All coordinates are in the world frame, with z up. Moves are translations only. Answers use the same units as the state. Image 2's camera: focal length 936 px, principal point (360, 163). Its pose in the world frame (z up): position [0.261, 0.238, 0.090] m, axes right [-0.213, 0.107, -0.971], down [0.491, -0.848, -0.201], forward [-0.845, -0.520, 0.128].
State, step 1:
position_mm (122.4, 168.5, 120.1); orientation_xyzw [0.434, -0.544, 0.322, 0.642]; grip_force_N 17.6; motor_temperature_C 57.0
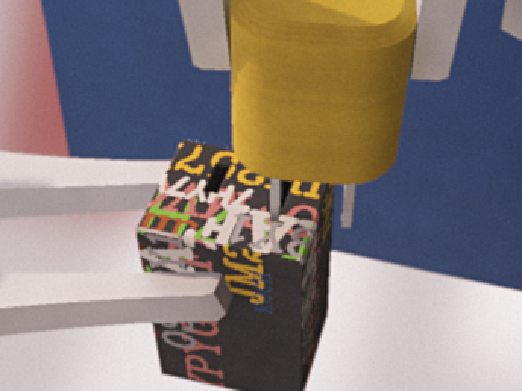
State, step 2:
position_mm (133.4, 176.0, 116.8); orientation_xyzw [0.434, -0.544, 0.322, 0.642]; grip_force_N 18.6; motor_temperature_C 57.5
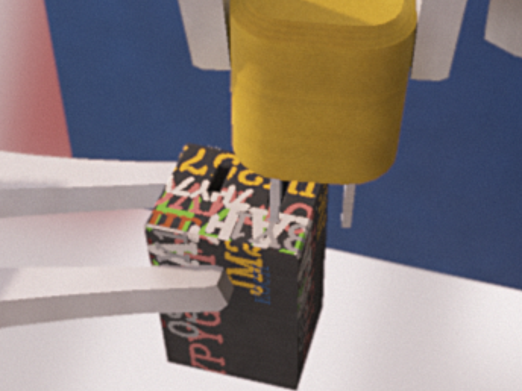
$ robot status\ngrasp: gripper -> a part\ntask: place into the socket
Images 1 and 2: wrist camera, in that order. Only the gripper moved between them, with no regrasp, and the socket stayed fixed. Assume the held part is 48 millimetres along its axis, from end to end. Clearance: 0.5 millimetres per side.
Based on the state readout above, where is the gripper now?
(133.4, 176.0, 116.8)
